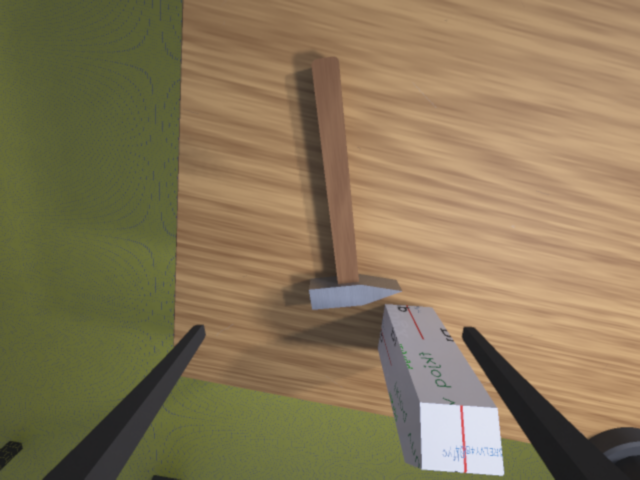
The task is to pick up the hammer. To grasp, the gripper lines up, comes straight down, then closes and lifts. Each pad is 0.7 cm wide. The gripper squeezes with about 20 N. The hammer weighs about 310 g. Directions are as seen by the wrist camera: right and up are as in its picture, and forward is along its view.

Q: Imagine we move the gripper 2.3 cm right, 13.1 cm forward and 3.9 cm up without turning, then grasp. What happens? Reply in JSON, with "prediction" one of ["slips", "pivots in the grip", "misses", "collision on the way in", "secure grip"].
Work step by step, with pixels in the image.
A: Open fingertips: [291, 240] and [408, 239]
Their height above the table: 1.0 cm
Way in: clear.
The fingers overlap it by 0.7 cm from their tips.
Width at the pads: 1.9 cm
Once gripped, the pads press on it head-on.
Weight: about 310 g
Center of mass: [345, 278], 4.1 cm horizontally from the middle of where it's gripped
The pads can hold that.
Answer: {"prediction": "secure grip"}
